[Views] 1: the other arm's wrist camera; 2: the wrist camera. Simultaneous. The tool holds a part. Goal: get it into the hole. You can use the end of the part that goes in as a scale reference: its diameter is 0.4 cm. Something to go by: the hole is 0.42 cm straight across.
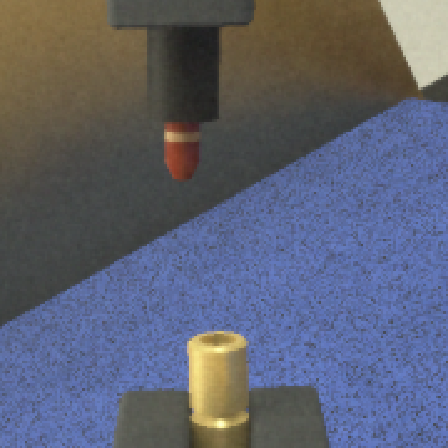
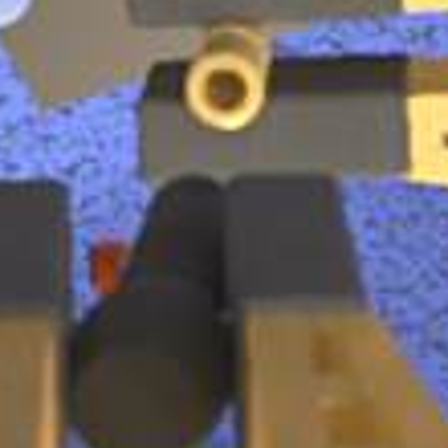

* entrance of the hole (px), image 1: [217, 339]
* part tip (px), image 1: [182, 178]
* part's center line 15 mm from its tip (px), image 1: [183, 45]
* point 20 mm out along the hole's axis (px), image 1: [213, 168]
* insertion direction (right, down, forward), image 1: [0.03, 0.97, 0.23]
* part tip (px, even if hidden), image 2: [202, 196]
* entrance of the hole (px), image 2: [224, 90]
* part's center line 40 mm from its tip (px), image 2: [147, 375]
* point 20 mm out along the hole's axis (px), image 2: [209, 161]
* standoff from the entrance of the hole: 19 mm
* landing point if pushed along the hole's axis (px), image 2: [217, 127]
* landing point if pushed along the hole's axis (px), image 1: [187, 337]

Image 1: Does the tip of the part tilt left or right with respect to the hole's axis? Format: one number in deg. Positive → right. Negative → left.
-2

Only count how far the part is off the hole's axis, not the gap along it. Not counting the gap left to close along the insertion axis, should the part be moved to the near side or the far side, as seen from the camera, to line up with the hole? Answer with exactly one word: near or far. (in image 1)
near

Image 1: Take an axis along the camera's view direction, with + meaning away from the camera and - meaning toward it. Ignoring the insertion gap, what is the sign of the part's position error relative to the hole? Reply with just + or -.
+
